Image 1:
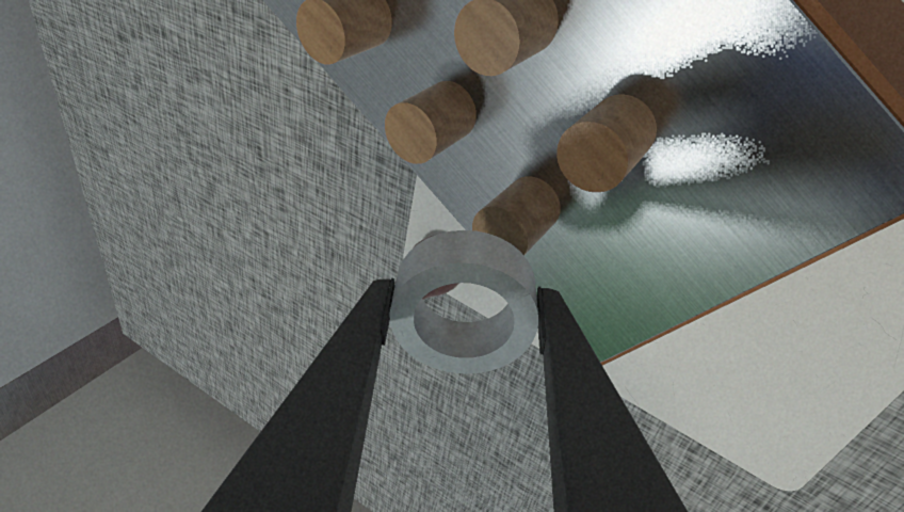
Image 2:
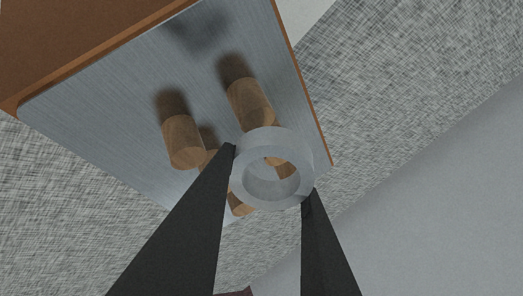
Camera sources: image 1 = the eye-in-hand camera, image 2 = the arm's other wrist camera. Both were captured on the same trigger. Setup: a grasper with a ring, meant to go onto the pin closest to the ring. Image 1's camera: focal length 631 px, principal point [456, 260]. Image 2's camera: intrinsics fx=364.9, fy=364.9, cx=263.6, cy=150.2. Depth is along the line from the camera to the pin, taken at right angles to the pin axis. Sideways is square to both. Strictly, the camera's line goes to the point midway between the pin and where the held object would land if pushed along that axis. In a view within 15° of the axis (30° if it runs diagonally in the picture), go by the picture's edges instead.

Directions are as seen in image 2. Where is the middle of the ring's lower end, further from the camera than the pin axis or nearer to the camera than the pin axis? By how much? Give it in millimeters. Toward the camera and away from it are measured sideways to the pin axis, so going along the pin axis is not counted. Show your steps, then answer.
Image 2: leading end at [271, 160], pin at [258, 120]
Image 1: leading end at [465, 287], pin at [499, 235]
Let g be the gap along the axis, d the offset away from image 2's camera, and s the offset to the right in image 2
s ≈ -2.4 mm
In image 2 it looks 18.6 mm out along the axis: 0.79 g + 0.61 d = 18.6
In image 1 it looks 3.9 mm across the axis (down is positive): -0.99 d - 0.1 s = 3.9
Solving: g = 26.4 mm, d = -3.7 mm
So: nearer, 3.7 mm

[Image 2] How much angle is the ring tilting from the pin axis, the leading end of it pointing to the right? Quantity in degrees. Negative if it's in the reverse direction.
17

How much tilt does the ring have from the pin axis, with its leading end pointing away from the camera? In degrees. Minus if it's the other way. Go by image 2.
24
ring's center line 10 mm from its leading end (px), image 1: [464, 312]
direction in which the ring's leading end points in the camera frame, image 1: [0.05, -0.60, 0.80]
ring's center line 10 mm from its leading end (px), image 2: [271, 174]
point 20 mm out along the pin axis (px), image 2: [273, 150]
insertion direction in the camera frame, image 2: [-0.37, -0.75, 0.55]
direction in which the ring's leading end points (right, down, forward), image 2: [0.05, -0.60, 0.80]
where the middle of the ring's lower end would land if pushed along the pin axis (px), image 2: [251, 119]
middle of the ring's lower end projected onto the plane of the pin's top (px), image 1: [512, 241]

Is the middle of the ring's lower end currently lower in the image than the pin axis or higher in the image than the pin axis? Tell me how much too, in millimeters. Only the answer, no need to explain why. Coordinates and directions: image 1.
lower, 4.0 mm
